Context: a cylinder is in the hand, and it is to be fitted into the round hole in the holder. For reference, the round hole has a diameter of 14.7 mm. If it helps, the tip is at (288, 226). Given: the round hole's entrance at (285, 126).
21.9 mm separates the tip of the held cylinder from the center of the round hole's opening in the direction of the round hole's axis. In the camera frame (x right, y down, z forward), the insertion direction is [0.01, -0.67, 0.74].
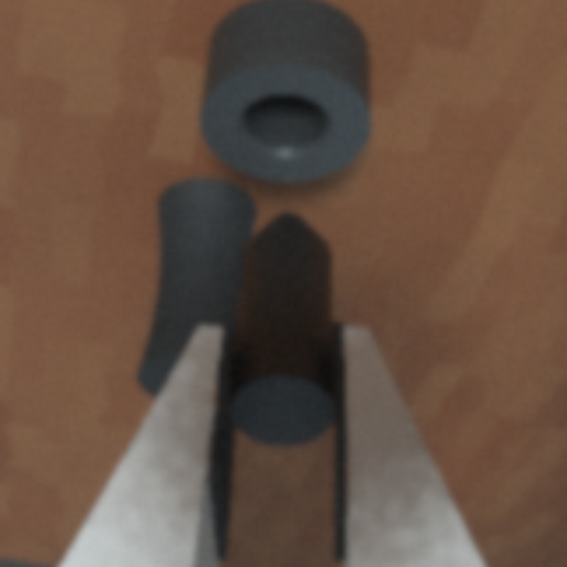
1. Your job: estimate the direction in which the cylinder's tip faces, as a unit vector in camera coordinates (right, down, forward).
[0.00, -0.46, 0.89]
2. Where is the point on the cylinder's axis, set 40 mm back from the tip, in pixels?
(282, 400)
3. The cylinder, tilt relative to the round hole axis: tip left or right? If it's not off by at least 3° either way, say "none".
none
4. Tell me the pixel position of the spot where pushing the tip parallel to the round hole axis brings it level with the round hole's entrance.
(292, 128)
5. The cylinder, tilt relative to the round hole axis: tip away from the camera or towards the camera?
Away
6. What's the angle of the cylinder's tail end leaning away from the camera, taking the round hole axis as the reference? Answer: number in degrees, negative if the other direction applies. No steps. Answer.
-15
